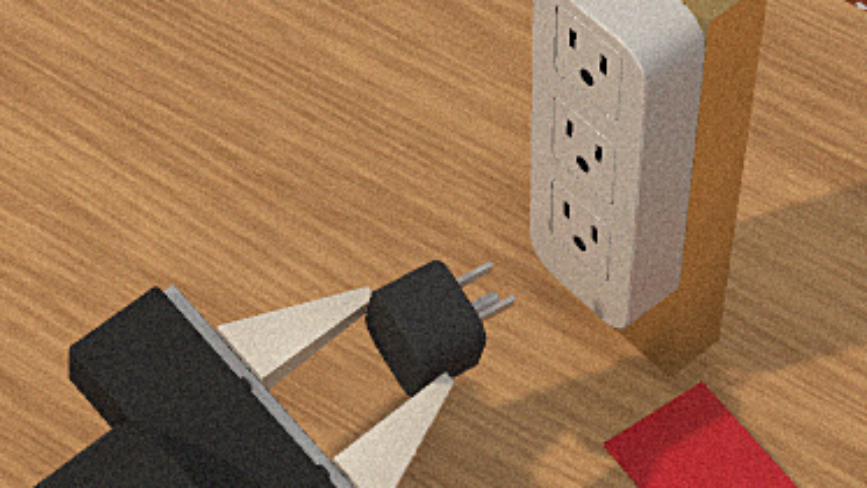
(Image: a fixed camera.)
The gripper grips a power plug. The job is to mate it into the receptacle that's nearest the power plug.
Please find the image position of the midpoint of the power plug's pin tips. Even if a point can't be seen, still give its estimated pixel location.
[499, 290]

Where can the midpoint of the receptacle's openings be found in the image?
[579, 231]

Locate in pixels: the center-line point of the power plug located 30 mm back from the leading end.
[415, 334]

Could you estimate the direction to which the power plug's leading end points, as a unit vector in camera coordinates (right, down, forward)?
[0.82, -0.43, 0.39]

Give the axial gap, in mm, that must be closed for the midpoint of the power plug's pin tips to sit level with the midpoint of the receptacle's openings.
33.4 mm

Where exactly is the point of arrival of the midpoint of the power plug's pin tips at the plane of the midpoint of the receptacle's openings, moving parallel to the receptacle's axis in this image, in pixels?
[579, 231]

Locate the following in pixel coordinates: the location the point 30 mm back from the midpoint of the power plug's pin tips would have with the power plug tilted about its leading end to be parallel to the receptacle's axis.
[424, 344]

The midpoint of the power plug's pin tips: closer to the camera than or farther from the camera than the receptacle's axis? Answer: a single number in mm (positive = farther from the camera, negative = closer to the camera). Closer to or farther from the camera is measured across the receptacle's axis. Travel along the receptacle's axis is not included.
0.0

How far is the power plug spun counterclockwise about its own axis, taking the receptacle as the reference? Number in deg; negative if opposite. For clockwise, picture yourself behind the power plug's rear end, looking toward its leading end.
-15

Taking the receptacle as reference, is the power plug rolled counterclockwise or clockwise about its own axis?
Clockwise

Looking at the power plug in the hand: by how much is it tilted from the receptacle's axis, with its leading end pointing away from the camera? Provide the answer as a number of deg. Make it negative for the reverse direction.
-3

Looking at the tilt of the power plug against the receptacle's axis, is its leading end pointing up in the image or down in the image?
Down
